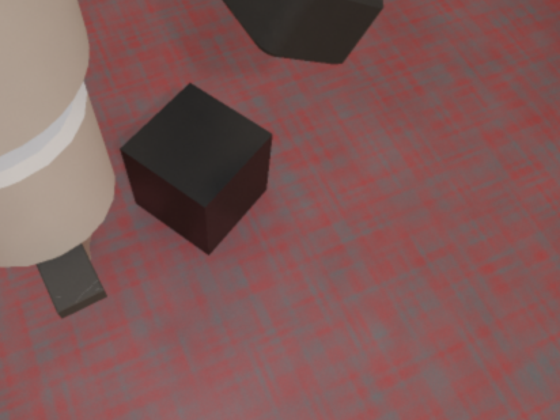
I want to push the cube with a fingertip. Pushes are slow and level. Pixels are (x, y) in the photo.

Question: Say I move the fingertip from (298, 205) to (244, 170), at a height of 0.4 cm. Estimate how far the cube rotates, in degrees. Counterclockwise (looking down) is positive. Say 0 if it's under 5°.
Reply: 38
